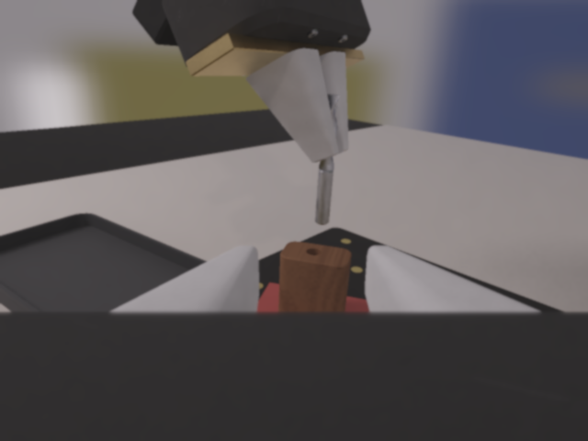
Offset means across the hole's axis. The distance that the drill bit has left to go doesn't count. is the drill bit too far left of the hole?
no
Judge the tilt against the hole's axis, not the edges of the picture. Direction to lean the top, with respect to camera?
Away from the camera.
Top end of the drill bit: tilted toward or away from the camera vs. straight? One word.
toward
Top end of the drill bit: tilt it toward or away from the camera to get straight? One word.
away
